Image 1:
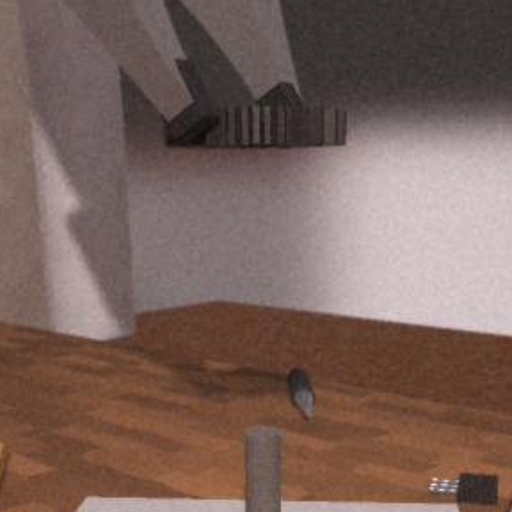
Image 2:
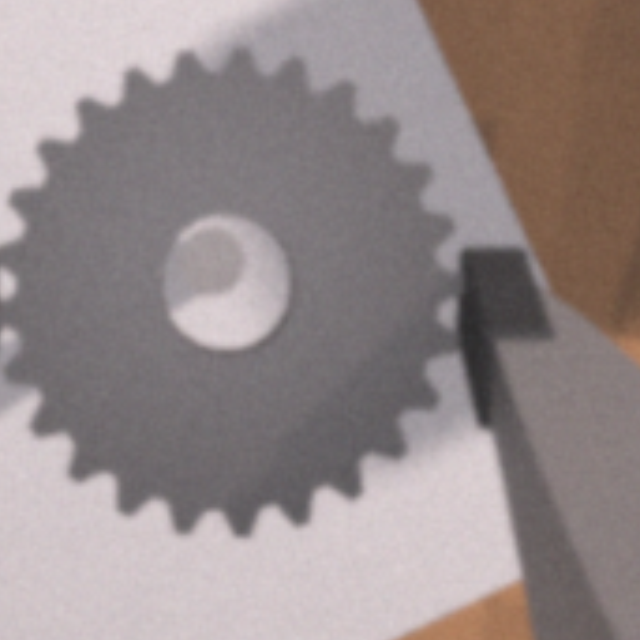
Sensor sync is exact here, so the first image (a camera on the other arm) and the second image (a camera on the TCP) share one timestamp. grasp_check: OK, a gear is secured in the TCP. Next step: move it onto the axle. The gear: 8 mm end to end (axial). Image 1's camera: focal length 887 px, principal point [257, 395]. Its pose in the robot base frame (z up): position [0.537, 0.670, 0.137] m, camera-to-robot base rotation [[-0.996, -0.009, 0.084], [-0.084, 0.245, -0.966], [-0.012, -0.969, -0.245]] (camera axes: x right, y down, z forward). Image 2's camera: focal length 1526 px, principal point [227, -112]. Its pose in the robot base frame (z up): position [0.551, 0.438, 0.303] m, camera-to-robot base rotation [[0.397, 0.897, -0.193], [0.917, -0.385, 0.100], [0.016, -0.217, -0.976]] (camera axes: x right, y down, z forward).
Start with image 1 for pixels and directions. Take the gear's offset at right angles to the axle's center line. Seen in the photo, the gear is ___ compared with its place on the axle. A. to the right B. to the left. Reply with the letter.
B
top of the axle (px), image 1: [262, 431]
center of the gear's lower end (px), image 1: [255, 146]
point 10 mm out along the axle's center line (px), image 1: [262, 396]
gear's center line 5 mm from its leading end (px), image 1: [255, 125]
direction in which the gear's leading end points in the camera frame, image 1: [0.01, 0.97, 0.25]
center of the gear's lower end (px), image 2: [226, 281]
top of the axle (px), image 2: [211, 261]
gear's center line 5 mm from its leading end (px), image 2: [227, 283]
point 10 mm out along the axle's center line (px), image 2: [212, 262]
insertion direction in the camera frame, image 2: [-0.02, 0.22, 0.98]
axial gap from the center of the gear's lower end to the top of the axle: 76 mm
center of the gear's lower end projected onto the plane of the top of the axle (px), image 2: [218, 265]
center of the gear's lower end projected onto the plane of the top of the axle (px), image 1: [258, 432]
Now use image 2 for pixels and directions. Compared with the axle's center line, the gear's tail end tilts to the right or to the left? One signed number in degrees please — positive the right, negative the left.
0
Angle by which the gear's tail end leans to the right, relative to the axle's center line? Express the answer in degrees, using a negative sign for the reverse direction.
0
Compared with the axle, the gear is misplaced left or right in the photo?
Right
